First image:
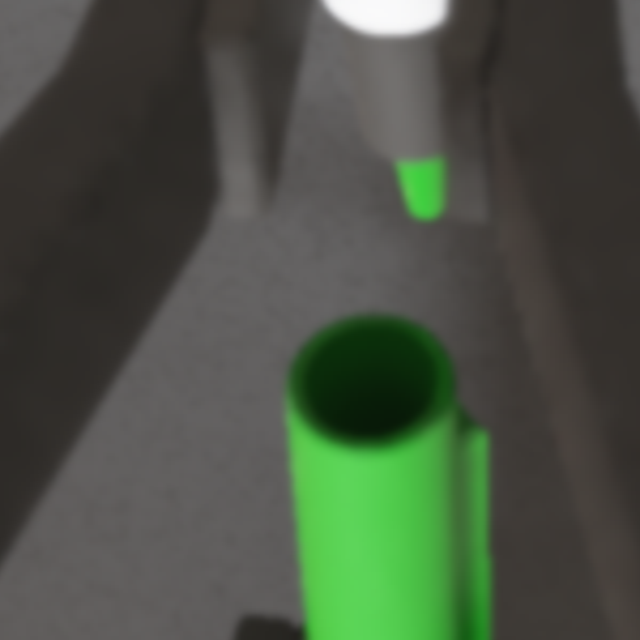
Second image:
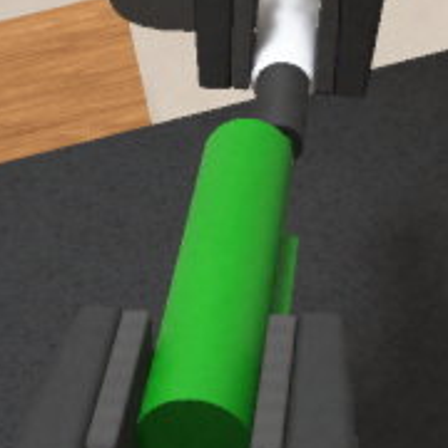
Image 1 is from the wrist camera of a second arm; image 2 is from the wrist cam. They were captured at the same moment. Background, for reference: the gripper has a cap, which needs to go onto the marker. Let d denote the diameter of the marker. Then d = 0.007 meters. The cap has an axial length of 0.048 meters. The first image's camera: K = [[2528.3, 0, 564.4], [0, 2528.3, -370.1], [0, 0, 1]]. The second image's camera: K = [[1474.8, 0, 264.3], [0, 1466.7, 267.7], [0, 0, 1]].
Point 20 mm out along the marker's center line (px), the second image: [264, 304]
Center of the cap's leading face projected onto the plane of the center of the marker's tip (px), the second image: [251, 128]
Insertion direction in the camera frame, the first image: [-0.03, -0.71, -0.71]
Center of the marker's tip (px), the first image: [426, 202]

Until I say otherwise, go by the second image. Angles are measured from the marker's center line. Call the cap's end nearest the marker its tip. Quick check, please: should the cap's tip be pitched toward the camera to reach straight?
Yes
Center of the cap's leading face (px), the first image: [370, 380]
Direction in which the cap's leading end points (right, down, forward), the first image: [0.01, -0.78, -0.62]
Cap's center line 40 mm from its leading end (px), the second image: [205, 382]
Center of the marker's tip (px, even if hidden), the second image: [274, 190]
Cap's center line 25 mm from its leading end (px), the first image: [384, 612]
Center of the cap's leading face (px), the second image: [248, 156]
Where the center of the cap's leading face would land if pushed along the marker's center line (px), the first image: [362, 333]

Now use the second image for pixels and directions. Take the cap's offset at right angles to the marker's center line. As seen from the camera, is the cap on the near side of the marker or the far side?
near

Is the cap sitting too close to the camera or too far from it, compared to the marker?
Too close
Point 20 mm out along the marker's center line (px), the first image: [447, 371]
